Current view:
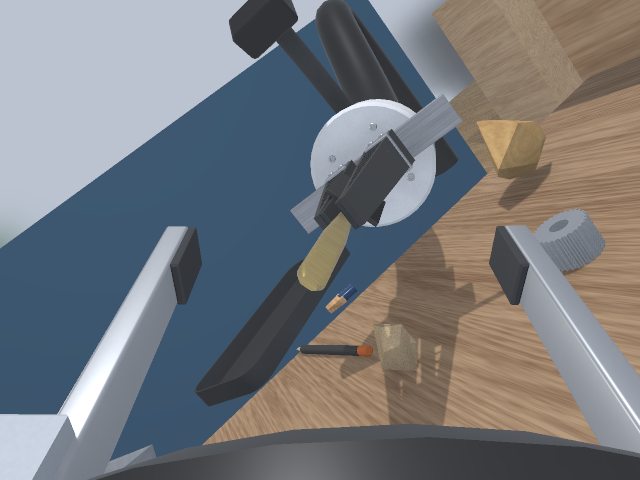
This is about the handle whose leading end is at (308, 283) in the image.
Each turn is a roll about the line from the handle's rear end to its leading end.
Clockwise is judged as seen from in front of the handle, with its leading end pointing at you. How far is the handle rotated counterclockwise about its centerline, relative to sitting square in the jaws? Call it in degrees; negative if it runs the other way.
18

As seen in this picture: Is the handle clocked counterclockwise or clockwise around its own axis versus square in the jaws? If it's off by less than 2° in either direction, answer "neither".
counterclockwise

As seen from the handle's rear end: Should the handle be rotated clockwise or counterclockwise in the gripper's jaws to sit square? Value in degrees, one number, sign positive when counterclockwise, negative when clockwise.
18
